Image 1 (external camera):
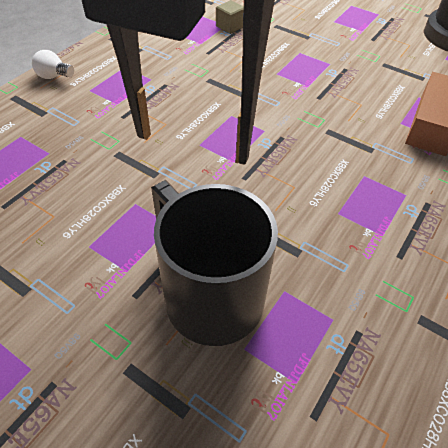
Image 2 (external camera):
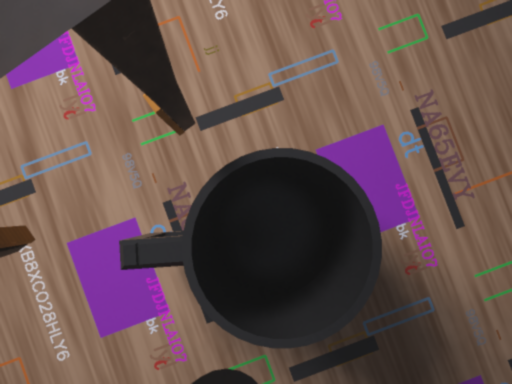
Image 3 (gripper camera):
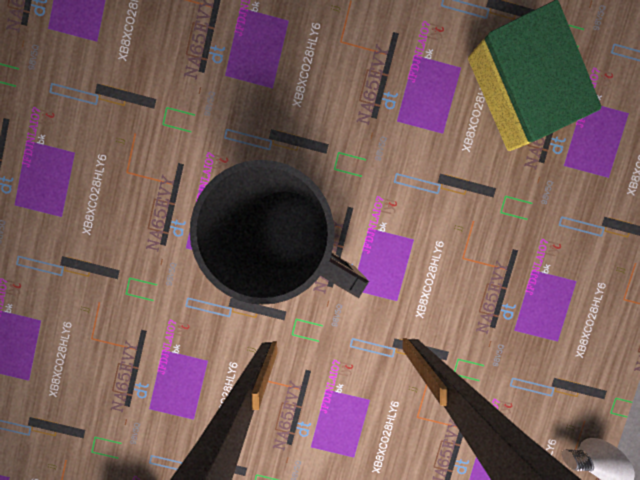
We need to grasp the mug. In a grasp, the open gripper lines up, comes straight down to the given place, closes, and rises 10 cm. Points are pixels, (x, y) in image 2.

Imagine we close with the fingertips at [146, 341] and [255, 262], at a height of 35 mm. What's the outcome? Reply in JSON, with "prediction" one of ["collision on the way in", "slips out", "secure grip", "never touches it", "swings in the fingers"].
{"prediction": "secure grip"}
